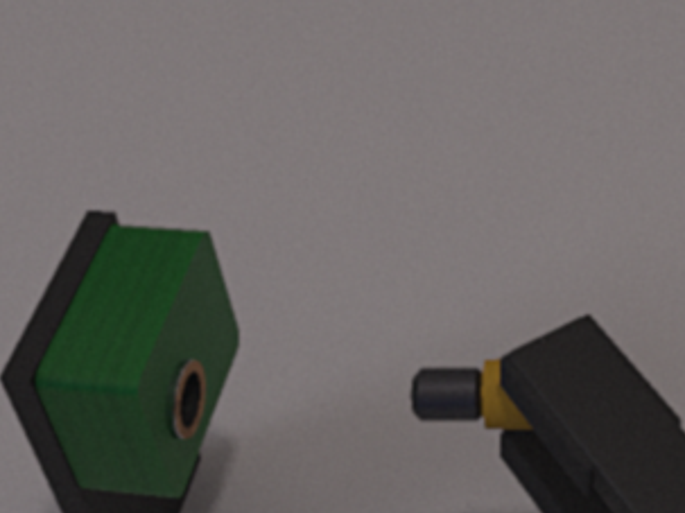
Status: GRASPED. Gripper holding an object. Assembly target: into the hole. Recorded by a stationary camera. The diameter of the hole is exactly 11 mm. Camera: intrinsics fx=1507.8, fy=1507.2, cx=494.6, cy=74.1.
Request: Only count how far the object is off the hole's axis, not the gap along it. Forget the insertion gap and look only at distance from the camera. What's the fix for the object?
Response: Move it toward the camera.

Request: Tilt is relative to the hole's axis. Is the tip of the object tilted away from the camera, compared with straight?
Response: No

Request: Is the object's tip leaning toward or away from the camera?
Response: It's leaning toward the camera.

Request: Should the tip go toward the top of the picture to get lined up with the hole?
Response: no

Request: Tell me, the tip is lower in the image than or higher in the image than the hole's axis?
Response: higher

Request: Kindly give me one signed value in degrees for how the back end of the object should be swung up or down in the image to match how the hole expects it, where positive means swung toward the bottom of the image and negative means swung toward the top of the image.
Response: +5°

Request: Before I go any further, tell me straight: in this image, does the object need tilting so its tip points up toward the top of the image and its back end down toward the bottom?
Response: Yes
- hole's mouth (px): (190, 399)
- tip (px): (413, 394)
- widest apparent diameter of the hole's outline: 58 px
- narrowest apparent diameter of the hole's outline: 21 px
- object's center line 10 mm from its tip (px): (465, 394)
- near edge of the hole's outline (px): (180, 398)
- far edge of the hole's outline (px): (200, 400)
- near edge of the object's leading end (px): (410, 394)
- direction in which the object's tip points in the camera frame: [-1.00, 0.03, 0.09]
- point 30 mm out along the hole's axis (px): (339, 413)
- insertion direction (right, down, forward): [-0.98, -0.05, 0.19]
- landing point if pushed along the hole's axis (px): (203, 376)
